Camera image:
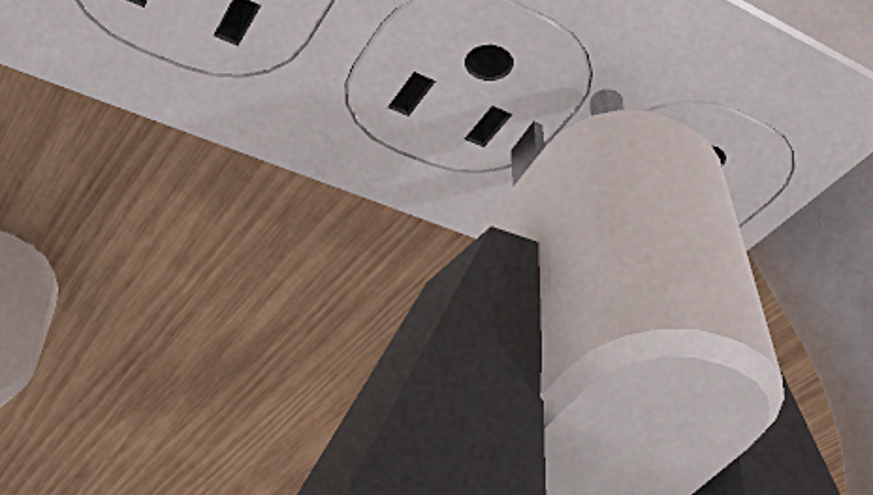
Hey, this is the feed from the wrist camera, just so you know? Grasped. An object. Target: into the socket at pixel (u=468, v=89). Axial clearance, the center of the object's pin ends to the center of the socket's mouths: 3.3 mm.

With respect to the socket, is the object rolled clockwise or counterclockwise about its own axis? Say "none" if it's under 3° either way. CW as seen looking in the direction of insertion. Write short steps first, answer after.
Across its tip, its midline runs from (541, 109) to (622, 148)
Matched to the socket, that would run from (541, 109) to (622, 148)
So it's rolled about 0°
Answer: none

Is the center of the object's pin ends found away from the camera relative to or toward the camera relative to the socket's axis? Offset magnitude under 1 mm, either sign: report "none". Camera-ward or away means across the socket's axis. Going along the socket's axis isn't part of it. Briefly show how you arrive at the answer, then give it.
Tip at (582, 129), socket at (468, 89)
Gap along the axis ≈ 3.3 mm
Pushed straight in, it lands at (581, 112)
Its miss has a component of 25.8 px away from the camera
Scale that way ≈ 4.97 px/mm
Offset = 25.8 / 4.97 = 5.2 mm
Answer: Away

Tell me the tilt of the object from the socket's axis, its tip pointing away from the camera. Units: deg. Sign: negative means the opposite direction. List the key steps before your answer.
If it were straight, the object would be seen about 46° from end-on
It's seen about 39° from end-on
Its rear end leans 46 - 39 = 7° toward the camera, so its tip points away from the camera
Answer: 7
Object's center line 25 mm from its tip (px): (599, 251)
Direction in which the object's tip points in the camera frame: [-0.07, -0.67, 0.74]
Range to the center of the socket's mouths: 15.4 cm
